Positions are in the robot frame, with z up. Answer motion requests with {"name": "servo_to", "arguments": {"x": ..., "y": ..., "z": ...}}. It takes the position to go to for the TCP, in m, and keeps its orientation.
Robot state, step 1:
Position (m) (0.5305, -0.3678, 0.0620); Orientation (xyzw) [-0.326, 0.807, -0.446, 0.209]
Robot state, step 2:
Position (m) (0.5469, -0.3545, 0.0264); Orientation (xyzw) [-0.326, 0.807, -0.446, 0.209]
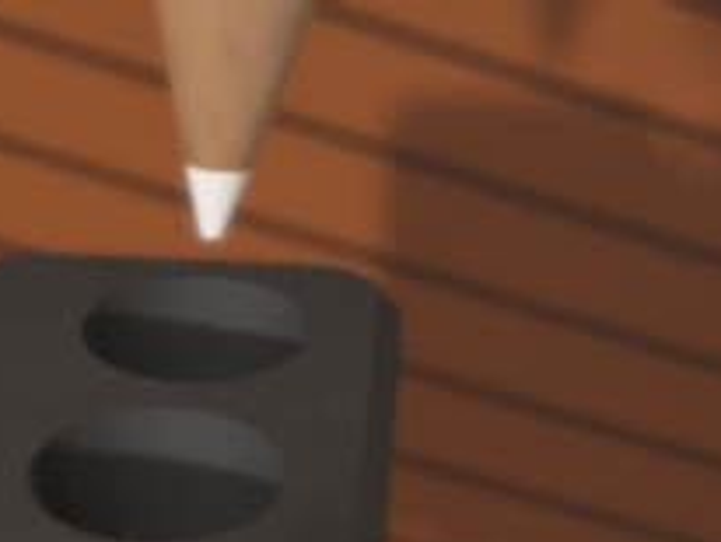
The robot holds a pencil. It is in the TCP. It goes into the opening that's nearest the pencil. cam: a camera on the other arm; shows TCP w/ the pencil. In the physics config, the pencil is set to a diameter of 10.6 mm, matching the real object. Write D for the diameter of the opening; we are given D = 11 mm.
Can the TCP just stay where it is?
{"name": "servo_to", "arguments": {"x": 0.5469, "y": -0.3545, "z": 0.0264}}
